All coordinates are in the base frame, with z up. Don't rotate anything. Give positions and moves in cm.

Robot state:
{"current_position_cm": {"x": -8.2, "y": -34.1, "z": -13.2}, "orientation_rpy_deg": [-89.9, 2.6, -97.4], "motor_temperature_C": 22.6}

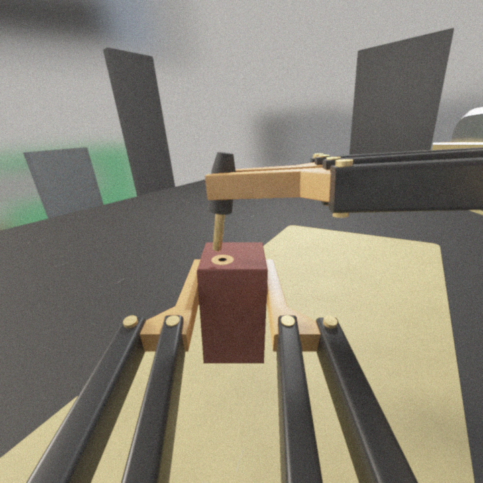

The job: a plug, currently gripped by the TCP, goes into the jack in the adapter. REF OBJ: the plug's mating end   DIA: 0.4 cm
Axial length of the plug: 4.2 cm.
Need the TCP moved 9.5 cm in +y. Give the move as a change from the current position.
{"x": 0.0, "y": 9.5, "z": 0.0}
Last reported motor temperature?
22.6 C
